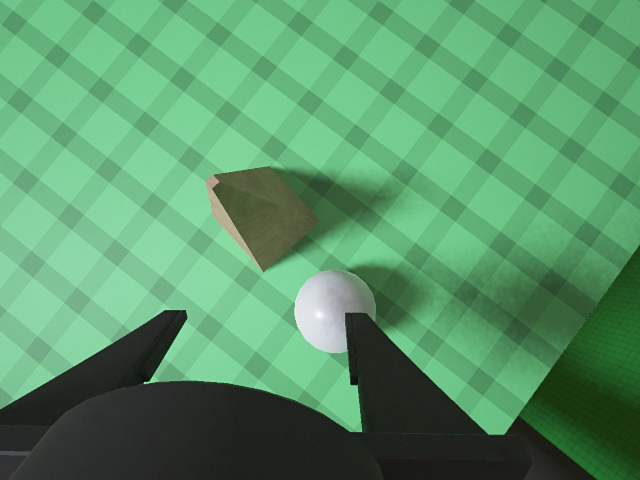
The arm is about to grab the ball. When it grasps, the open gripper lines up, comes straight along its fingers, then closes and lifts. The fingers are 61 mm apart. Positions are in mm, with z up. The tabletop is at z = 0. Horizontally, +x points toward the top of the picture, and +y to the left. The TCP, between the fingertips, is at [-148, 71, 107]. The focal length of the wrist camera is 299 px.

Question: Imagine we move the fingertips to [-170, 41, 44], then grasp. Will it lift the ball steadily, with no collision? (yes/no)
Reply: no

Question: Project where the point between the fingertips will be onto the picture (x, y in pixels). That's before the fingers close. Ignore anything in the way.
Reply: [337, 330]

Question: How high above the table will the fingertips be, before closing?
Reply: 44 mm

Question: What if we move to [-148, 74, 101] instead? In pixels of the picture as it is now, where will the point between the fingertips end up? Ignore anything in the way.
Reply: [261, 311]

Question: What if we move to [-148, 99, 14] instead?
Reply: [251, 289]
